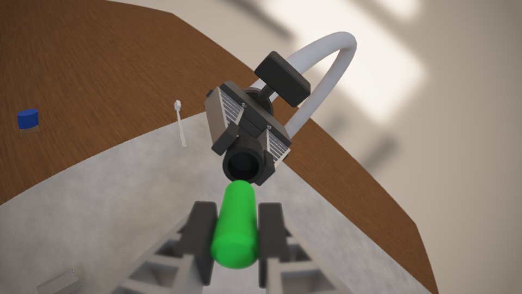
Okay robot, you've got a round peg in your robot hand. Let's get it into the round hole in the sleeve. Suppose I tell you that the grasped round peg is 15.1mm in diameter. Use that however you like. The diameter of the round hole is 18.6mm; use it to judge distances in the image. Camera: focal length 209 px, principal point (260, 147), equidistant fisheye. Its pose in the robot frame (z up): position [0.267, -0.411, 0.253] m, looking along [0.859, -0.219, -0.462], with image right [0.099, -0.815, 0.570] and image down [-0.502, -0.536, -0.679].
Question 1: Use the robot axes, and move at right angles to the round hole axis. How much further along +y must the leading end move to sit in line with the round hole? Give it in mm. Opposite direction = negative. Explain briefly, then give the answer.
Move right ≈ 0.0 mm, along [0.09, -0.89, 0.44]
Move farther from the camera ≈ -4.7 mm, along [-0.18, -0.45, -0.88]
y: 0.0 × -0.89 + -4.7 × -0.45 = 2.1 mm
Answer: 2.1

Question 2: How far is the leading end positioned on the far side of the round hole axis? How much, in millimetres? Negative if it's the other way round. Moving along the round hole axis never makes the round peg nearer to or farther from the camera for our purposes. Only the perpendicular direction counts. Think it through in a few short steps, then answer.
Leading end at (240, 192), round hole at (243, 166)
Gap along the axis ≈ 20.4 mm
Pushed straight in, it lands at (242, 173)
Its miss has a component of 7.0 px farther from the camera
Scale that way ≈ 1.5 px/mm
Offset = 7.0 / 1.5 = 4.7 mm
Answer: 4.7

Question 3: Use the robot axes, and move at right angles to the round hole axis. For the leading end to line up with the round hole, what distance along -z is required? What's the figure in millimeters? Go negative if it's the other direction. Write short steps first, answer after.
Move right ≈ 0.0 mm, along [0.09, -0.89, 0.44]
Move farther from the camera ≈ -4.7 mm, along [-0.18, -0.45, -0.88]
z: 0.0 × 0.44 + -4.7 × -0.88 = 4.1 mm
Answer: -4.1

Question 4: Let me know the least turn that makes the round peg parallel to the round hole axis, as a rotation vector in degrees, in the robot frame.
[1, -9, 3]

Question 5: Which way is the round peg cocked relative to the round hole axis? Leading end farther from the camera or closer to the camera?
farther

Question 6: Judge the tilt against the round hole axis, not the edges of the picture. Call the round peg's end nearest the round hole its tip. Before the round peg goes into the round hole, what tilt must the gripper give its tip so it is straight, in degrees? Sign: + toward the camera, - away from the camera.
+10°

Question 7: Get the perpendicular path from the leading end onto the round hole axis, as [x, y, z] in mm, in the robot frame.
[0.8, 2.1, 4.1]

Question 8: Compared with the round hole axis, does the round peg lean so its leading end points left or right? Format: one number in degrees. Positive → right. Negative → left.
-1
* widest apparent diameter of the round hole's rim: 32 px
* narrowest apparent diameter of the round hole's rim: 28 px
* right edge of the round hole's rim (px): (258, 168)
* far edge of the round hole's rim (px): (241, 180)
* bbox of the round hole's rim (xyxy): [227, 152, 259, 180]
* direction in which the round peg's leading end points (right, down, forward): [-0.06, -0.20, 0.98]
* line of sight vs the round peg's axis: 24°
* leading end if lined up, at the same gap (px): (240, 185)
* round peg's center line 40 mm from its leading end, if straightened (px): (232, 253)
